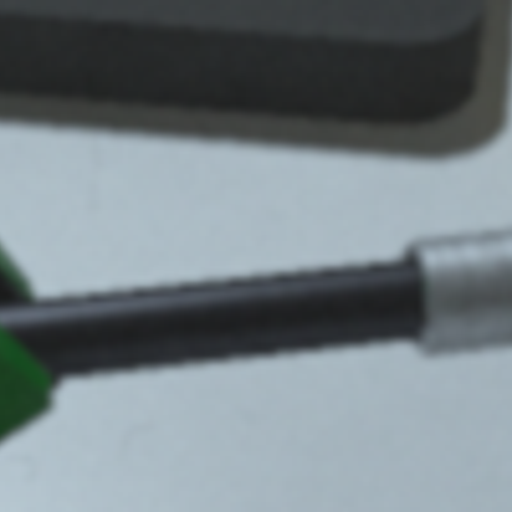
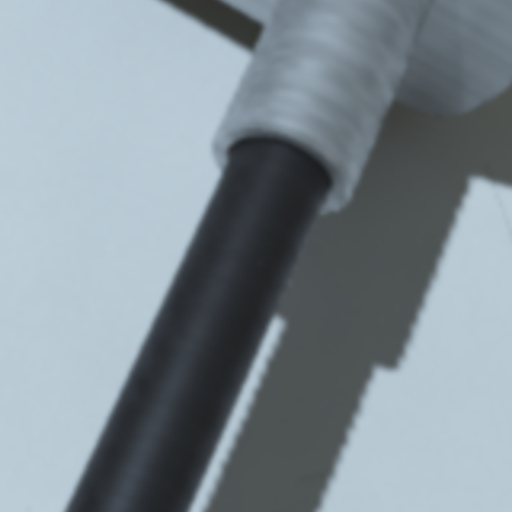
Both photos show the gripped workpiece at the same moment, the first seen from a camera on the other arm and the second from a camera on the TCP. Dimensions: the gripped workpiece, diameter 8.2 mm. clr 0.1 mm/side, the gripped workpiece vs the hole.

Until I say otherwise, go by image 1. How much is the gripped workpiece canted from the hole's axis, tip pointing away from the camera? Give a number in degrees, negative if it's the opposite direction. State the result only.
0
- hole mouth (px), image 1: [414, 299]
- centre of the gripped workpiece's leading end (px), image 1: [412, 299]
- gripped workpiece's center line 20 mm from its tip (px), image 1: [210, 321]
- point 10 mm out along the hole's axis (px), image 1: [313, 311]
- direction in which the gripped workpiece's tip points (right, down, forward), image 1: [0.99, -0.11, 0.05]
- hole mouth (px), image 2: [279, 172]
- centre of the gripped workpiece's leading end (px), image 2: [278, 174]
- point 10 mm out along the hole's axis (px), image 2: [234, 275]
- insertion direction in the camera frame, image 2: [0.40, -0.81, 0.42]
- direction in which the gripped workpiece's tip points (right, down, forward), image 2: [0.41, -0.81, 0.42]
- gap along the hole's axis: 0.2 mm
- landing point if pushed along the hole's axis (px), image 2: [279, 172]
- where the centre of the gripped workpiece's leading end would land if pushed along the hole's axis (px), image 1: [414, 299]
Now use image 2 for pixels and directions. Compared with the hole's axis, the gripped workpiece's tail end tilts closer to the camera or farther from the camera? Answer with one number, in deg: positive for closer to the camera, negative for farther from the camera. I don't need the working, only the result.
0
